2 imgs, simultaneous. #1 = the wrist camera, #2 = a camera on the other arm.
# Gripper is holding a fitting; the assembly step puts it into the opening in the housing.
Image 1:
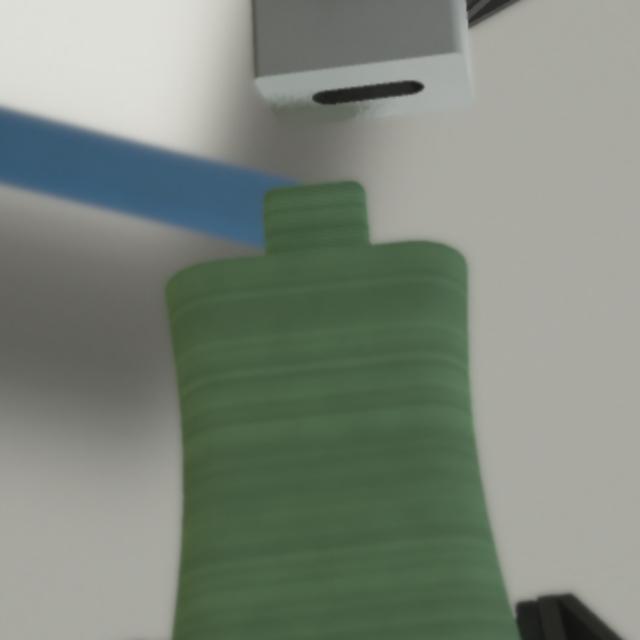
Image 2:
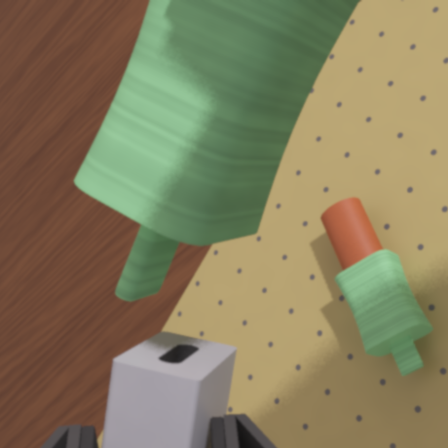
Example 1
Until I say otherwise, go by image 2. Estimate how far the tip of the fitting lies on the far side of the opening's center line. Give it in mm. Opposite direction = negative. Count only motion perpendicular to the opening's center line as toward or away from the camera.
10.4
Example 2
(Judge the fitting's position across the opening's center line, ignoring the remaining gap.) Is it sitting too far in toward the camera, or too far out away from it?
Too far out away from it
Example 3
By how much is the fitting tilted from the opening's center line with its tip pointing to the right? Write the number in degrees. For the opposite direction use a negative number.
-13.4
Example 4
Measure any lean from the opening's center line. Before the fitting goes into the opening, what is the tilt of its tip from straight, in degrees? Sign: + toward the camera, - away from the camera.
-9.2°
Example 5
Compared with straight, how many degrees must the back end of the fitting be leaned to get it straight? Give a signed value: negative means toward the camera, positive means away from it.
+9.2°
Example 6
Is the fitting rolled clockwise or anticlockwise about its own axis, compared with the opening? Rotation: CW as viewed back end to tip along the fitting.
clockwise
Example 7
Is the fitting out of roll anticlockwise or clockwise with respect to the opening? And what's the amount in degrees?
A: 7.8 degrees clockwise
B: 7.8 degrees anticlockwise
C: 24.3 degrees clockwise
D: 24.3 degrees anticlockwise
A
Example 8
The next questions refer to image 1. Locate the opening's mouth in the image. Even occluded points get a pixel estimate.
(367, 92)
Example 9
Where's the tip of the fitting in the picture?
(314, 191)
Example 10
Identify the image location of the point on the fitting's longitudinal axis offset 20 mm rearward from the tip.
(326, 366)
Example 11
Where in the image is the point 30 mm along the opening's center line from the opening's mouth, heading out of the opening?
(388, 411)
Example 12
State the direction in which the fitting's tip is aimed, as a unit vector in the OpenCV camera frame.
[-0.11, -0.85, 0.51]
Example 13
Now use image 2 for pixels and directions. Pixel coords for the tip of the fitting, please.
(137, 292)
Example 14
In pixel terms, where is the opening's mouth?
(179, 353)
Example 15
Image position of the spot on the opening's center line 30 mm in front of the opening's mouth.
(212, 129)
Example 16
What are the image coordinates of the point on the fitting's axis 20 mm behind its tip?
(188, 167)
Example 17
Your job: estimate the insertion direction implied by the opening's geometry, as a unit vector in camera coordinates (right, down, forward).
[-0.15, 0.98, 0.14]
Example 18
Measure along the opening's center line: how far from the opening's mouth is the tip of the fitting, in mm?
5.3 mm
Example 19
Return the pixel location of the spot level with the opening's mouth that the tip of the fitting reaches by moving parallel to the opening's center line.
(132, 327)
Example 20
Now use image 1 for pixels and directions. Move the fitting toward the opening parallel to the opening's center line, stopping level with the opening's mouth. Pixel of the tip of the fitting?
(311, 142)
